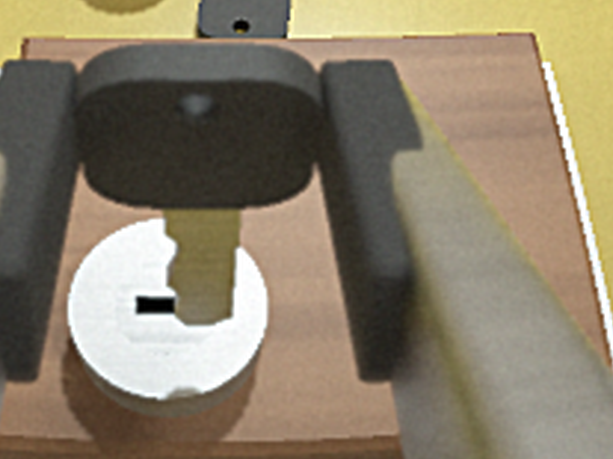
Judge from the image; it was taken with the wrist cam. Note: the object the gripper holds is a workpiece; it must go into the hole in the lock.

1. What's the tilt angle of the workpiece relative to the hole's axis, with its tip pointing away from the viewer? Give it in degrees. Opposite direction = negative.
-2

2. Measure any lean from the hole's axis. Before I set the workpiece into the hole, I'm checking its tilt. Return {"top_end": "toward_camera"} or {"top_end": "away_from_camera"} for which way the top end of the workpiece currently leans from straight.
{"top_end": "away_from_camera"}

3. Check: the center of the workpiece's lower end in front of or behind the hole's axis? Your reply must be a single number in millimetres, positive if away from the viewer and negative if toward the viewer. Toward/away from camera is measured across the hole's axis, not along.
-6.1

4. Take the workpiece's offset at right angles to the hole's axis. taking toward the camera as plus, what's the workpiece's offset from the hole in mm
+6.1 mm
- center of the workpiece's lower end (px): (198, 318)
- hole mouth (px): (167, 305)
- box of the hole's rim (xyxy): [134, 295, 199, 315]
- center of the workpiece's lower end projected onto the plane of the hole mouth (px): (198, 345)
